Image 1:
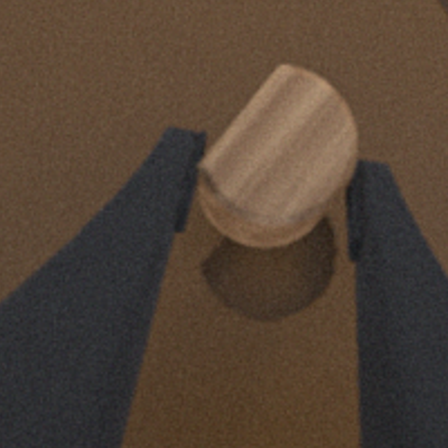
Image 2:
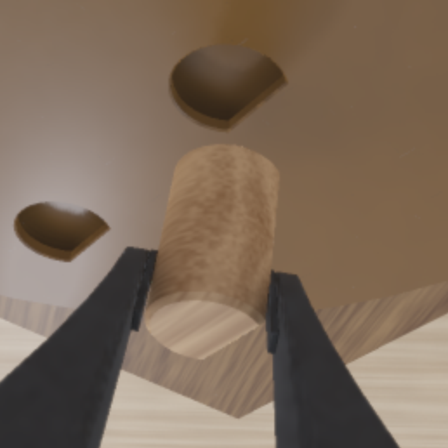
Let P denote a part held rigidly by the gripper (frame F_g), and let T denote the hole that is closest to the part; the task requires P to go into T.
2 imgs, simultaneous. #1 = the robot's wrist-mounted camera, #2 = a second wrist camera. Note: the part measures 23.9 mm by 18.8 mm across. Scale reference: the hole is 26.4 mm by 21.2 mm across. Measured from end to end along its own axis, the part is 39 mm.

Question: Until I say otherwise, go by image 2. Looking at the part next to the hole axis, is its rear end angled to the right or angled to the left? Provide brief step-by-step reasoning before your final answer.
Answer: Leading end at (228,177)
30 mm back along its center line: (211,292)
If it were straight, that would be at (217,292)
The difference has a component of 6.3 px to the left
At about 5.07 px/mm, that's 6.3 / 5.07 = 1.2 mm
Its rear end leans asin(1.2 / 30) = 2° that way, so its leading end points to the right
=> Left
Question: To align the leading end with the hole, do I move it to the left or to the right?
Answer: Left
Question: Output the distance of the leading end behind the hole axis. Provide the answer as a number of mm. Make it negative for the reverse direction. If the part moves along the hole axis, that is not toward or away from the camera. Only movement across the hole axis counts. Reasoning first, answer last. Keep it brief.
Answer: Leading end at (228,177), hole at (228,90)
Gap along the axis ≈ 16.1 mm
Pushed straight in, it lands at (233,125)
Its miss has a component of 34.1 px away from the viewer
Scale that way ≈ 3.09 px/mm
Offset = 34.1 / 3.09 = 11.0 mm
=> 11.0
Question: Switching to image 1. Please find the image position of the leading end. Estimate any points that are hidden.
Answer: (263,181)
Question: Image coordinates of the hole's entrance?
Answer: (267,250)
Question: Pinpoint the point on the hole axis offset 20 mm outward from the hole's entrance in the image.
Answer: (268,241)
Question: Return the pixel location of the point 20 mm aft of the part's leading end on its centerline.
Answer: (269,163)
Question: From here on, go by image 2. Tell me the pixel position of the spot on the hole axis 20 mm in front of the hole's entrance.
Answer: (222,156)
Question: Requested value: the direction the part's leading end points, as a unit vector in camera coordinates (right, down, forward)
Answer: [0.10, -0.72, 0.69]
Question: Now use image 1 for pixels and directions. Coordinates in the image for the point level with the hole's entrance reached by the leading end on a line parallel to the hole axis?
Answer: (263,193)
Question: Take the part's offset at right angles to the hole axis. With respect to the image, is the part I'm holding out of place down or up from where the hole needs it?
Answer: up
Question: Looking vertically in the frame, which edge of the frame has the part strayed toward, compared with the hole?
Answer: The top edge
